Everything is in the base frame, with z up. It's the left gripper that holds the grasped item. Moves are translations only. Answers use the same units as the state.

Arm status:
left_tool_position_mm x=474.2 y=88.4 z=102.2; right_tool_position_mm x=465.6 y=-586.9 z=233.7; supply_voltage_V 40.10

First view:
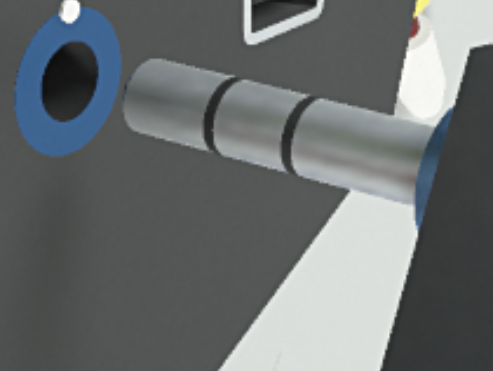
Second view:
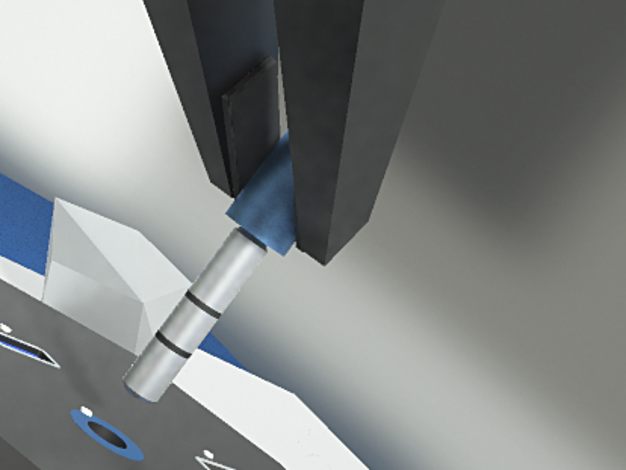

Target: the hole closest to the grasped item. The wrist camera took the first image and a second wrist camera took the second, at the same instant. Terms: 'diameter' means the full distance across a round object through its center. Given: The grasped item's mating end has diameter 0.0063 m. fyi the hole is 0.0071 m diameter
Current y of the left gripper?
88.4
